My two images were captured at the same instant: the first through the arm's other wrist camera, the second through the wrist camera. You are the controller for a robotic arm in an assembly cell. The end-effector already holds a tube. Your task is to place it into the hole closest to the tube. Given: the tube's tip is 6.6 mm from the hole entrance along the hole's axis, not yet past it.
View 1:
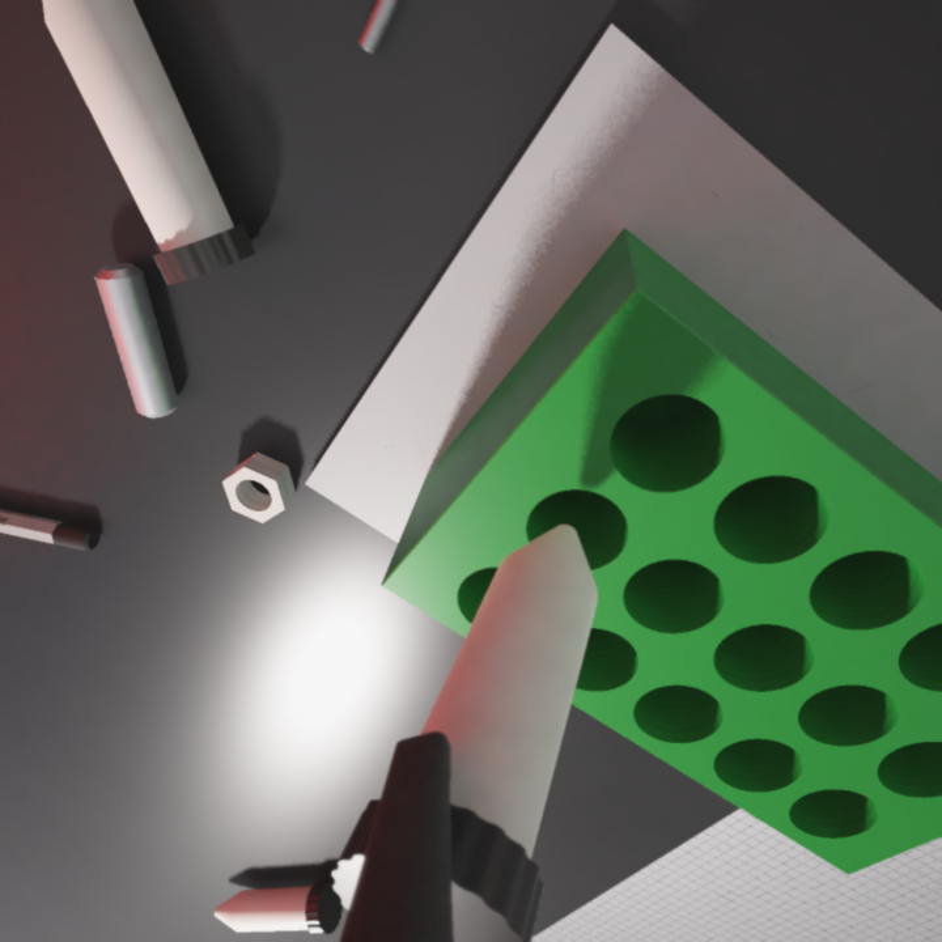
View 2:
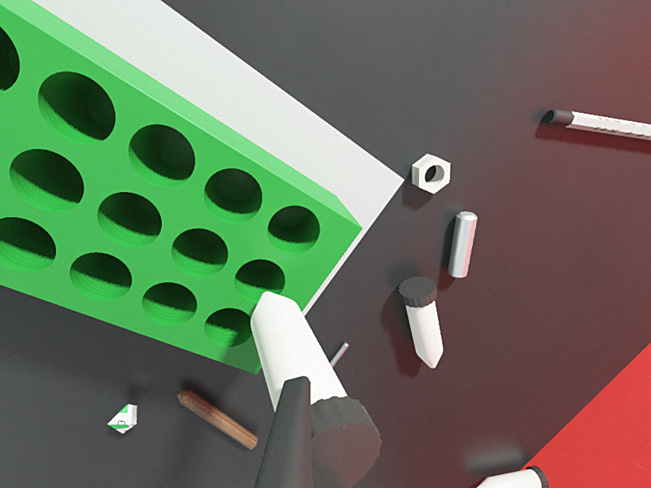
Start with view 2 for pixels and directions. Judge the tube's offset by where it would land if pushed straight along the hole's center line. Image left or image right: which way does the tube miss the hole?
Image right
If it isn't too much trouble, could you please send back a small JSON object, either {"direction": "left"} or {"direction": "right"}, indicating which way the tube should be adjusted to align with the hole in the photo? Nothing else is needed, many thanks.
{"direction": "left"}
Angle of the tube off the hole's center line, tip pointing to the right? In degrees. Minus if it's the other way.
-10.0
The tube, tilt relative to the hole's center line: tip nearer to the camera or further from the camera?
Further
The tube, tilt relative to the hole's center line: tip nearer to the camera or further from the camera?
Further
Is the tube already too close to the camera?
No
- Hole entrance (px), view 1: (576, 532)
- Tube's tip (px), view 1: (565, 534)
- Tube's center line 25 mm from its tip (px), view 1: (536, 615)
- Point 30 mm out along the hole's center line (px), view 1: (573, 628)
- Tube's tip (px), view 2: (266, 296)
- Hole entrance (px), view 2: (260, 281)
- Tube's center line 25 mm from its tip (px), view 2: (280, 330)
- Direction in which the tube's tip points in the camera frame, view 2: [-0.35, -0.36, 0.86]
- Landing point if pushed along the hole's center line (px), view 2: (266, 288)
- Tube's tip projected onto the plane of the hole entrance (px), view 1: (566, 516)
